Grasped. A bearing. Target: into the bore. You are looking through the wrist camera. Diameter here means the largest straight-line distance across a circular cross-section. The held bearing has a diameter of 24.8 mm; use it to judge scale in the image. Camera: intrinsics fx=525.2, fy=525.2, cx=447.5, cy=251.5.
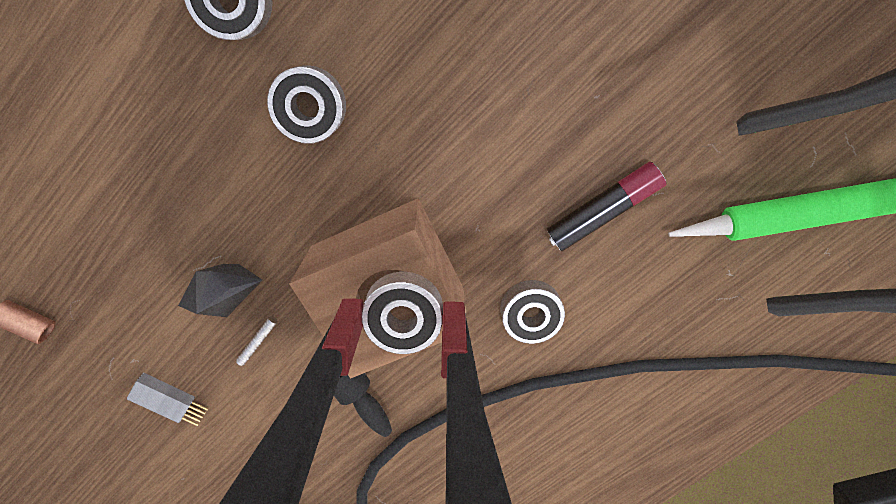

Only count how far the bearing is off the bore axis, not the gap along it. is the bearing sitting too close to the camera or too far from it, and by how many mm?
too close to the camera, 4 mm

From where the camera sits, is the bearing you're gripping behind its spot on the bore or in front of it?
In front

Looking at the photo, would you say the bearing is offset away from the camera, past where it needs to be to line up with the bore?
No

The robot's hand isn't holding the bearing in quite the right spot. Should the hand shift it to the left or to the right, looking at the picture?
It should shift it to the left.

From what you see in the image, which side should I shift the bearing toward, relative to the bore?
The left

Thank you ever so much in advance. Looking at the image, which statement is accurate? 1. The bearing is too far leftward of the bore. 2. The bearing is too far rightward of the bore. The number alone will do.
2
